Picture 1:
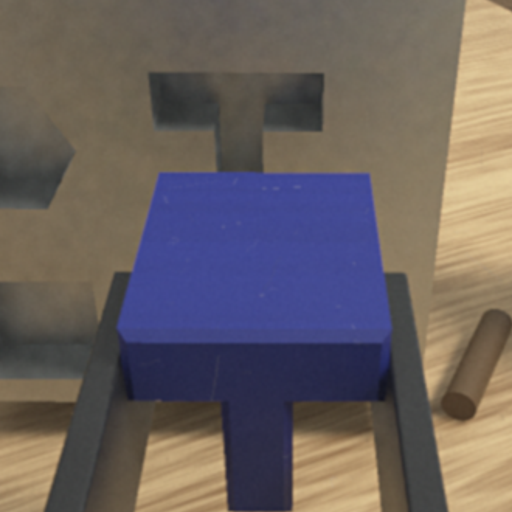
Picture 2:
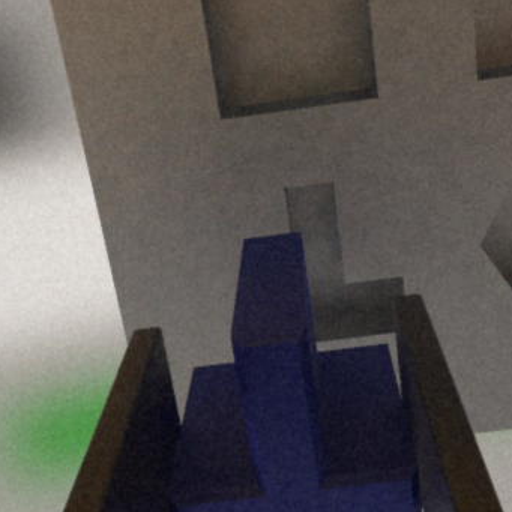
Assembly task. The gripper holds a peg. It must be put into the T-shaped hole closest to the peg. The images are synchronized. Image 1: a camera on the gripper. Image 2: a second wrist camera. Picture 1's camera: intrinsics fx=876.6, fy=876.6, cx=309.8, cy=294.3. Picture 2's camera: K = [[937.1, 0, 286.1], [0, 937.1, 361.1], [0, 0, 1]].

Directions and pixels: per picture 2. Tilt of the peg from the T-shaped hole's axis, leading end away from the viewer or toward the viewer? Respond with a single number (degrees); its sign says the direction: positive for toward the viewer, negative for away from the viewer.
0

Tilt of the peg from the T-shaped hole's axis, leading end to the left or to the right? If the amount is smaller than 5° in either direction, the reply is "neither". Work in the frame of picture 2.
neither

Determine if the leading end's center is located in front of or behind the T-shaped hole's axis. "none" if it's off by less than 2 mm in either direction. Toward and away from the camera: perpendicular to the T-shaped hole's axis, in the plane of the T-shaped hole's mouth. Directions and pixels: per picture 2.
none

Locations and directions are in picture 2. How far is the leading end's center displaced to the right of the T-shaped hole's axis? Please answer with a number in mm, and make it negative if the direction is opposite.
-6.4

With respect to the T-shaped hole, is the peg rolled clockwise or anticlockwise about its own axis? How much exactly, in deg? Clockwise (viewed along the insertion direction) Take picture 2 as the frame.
0°
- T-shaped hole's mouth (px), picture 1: [239, 152]
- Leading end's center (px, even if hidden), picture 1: [266, 256]
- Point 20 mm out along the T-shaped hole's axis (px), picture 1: [233, 204]
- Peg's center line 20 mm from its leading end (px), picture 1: [262, 331]
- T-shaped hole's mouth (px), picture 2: [319, 265]
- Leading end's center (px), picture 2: [286, 327]
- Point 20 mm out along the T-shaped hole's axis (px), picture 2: [322, 301]
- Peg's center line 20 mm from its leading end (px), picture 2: [286, 380]
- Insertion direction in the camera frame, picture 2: [0.00, -0.41, 0.91]
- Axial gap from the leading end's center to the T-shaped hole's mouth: 34.0 mm
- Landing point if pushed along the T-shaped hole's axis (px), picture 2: [286, 261]
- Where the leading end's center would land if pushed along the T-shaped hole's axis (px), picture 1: [271, 160]
